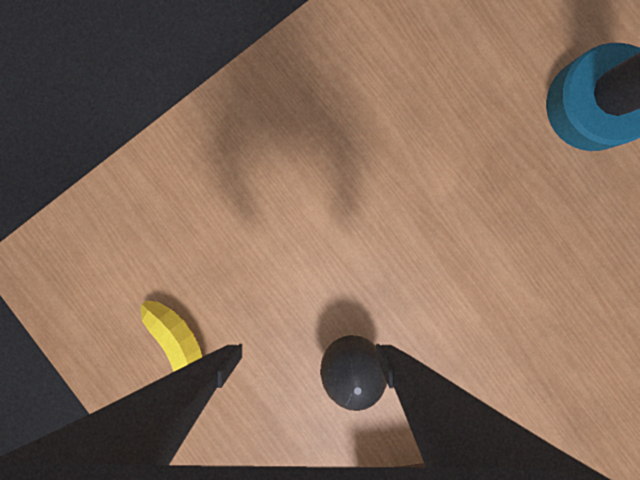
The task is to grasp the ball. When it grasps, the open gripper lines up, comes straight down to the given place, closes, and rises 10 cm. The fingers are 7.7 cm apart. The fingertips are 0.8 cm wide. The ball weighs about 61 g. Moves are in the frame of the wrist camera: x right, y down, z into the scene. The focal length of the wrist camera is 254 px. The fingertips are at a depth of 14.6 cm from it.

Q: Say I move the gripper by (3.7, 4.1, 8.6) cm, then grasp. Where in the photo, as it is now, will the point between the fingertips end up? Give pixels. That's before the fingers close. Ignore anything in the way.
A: (353, 354)

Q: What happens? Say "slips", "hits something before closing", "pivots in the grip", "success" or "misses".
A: success
